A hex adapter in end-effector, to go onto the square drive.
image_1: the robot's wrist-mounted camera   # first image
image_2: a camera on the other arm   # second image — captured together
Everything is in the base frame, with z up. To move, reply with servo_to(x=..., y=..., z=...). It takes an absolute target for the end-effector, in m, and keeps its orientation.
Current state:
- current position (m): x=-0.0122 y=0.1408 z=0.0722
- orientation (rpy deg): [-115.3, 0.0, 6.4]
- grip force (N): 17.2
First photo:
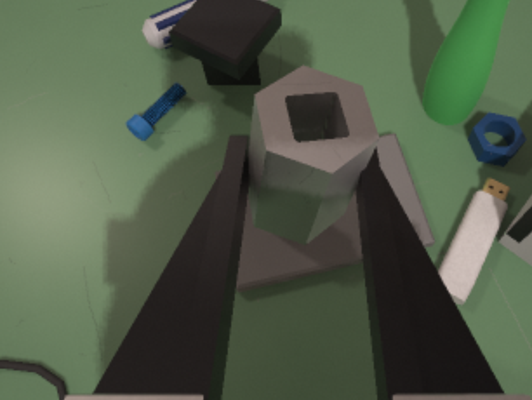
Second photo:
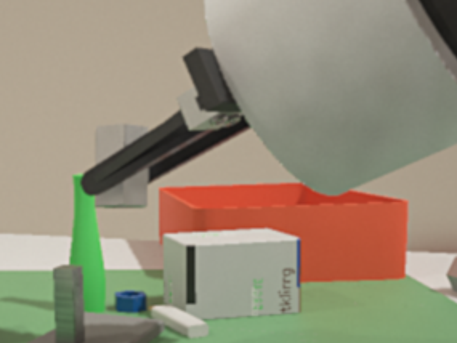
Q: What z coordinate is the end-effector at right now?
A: 0.0722 m

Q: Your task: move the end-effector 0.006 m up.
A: servo_to(x=-0.0122, y=0.1408, z=0.0782)

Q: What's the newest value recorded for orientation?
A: [-115.3, 0.0, 6.4]
